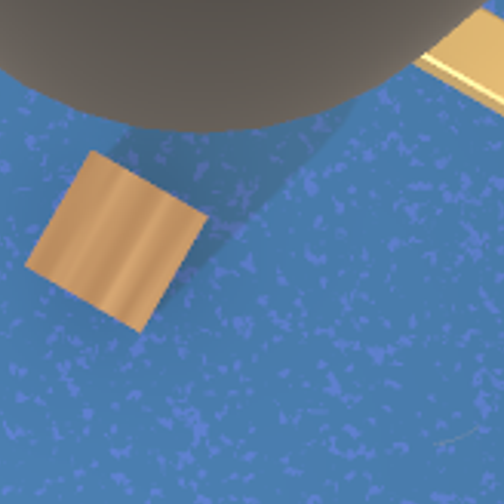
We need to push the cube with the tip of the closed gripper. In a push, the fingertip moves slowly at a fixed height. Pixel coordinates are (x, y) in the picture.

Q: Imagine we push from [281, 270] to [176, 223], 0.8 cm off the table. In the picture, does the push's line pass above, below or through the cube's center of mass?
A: Above it

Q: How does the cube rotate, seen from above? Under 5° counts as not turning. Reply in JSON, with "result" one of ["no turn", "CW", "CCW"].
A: {"result": "CCW"}
